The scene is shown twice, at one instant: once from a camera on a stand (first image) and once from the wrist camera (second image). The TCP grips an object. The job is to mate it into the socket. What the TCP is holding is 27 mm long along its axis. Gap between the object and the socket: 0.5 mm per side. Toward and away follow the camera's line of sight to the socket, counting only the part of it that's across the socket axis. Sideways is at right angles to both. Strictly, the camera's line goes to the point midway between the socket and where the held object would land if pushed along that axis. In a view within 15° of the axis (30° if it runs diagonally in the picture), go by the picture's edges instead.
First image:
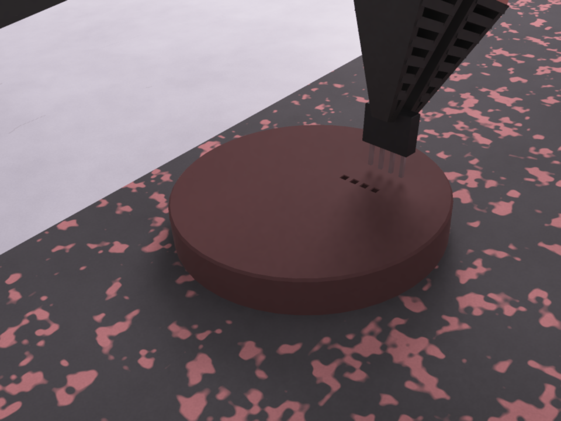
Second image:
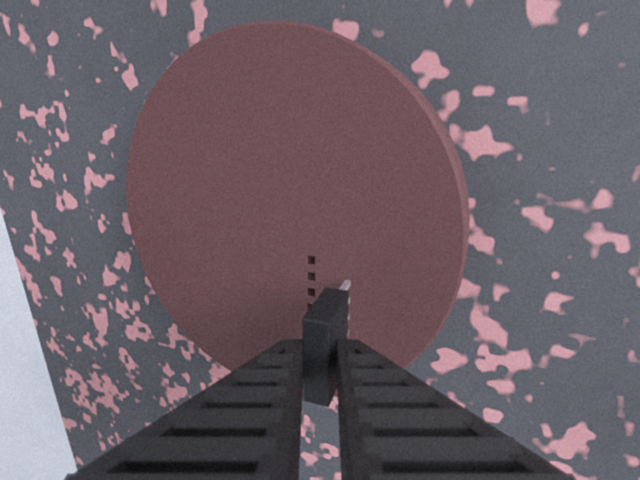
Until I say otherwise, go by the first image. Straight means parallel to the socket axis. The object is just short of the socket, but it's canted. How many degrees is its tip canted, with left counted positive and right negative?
+3.3°
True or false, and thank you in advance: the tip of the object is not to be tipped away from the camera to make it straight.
False
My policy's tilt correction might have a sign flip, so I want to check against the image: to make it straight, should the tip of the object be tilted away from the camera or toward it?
The tip should be tilted away from the camera.
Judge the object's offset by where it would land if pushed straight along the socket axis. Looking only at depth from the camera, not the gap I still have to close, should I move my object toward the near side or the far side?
Toward the near side.
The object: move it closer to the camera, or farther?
Closer
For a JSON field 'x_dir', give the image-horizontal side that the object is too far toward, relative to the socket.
right
